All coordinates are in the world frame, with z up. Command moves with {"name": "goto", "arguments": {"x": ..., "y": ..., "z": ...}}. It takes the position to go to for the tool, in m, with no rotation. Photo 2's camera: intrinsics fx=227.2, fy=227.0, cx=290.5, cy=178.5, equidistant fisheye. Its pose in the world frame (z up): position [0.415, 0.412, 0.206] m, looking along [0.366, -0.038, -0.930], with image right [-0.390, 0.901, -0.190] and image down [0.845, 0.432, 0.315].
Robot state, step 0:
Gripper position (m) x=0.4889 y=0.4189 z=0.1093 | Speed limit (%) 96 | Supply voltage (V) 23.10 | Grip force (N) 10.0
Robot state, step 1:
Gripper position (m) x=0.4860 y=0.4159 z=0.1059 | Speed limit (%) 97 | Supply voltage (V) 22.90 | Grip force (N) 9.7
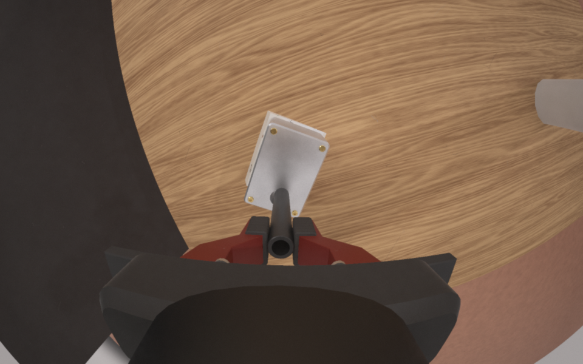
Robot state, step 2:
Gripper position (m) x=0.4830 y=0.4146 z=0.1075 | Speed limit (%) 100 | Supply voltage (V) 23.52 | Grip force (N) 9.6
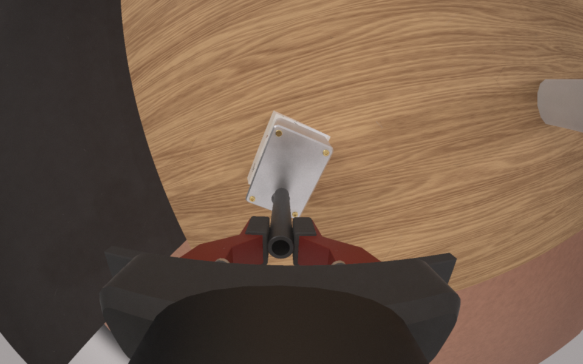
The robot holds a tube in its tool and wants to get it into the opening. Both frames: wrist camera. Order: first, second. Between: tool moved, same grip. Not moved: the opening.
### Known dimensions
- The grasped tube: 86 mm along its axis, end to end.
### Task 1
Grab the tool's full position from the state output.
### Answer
x=0.4830 y=0.4146 z=0.1075
